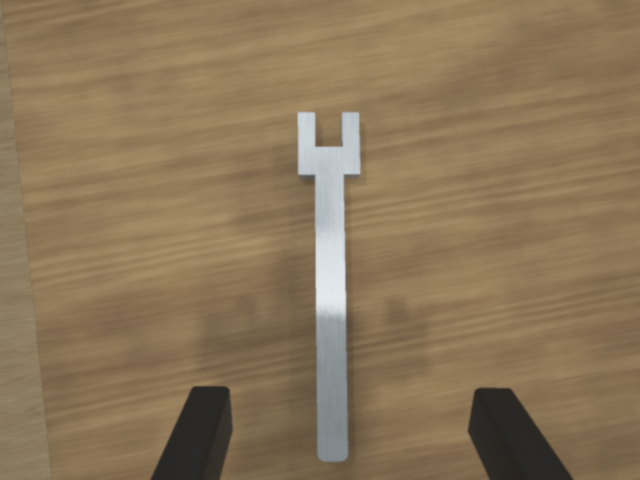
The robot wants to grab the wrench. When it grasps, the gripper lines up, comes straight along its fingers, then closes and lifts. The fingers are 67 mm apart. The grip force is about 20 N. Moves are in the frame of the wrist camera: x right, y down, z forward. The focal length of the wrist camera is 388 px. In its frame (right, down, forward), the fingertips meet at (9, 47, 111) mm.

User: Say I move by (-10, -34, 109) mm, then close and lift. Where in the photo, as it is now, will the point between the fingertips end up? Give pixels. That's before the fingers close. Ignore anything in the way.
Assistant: (317, 262)

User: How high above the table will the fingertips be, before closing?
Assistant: 8 mm

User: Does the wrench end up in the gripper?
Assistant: Yes
